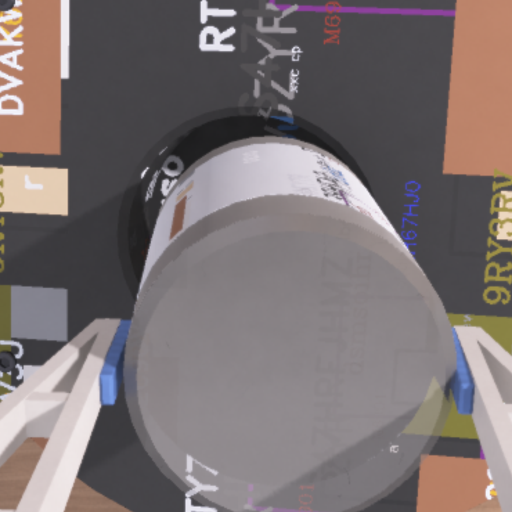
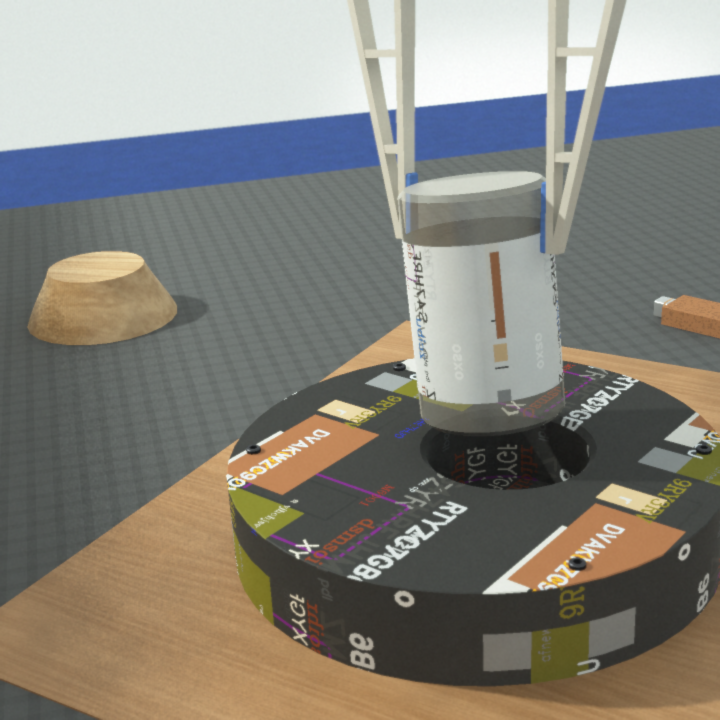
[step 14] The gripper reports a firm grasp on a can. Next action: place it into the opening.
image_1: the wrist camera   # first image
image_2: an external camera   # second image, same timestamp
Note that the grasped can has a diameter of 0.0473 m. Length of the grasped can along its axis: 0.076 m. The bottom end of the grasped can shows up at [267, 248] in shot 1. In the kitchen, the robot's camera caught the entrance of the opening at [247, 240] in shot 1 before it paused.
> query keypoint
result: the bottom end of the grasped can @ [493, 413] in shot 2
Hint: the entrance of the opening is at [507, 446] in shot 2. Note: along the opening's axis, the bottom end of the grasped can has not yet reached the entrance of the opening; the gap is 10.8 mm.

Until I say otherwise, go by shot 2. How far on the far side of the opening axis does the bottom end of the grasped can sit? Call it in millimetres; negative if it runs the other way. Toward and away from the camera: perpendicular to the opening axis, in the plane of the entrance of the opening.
2.4

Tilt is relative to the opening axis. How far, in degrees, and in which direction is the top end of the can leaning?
4° to the left

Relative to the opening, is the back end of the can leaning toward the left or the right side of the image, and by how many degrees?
Toward the left side, 4 degrees

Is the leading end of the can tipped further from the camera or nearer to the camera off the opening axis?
nearer

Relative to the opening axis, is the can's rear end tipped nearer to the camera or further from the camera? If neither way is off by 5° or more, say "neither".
further
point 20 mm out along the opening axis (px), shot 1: [237, 257]
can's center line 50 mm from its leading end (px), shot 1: [280, 323]
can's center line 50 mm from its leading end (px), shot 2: [479, 265]
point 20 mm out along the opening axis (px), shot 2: [507, 391]
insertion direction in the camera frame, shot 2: [0.05, 0.92, 0.40]
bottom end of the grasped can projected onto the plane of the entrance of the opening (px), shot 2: [493, 442]
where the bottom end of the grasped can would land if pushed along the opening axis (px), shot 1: [271, 239]
